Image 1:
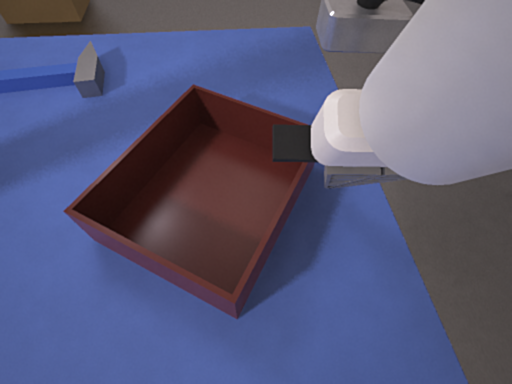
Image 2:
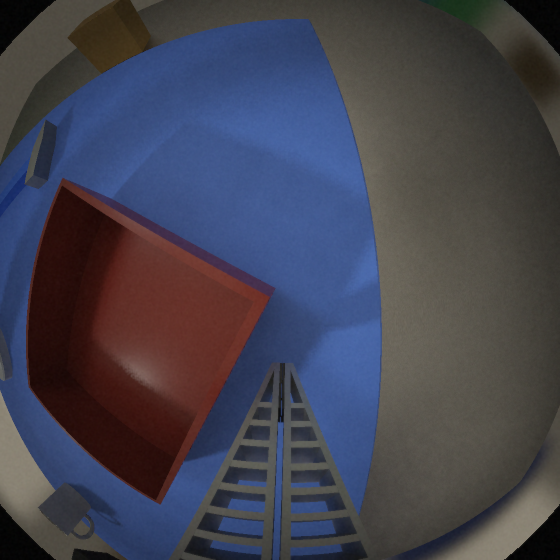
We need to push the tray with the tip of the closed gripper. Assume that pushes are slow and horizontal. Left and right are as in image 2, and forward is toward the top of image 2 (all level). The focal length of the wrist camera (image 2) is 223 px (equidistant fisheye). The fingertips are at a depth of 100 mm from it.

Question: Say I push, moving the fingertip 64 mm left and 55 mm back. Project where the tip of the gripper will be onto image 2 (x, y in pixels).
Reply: (177, 440)

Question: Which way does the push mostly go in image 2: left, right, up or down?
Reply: left

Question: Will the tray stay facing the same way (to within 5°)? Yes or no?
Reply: No
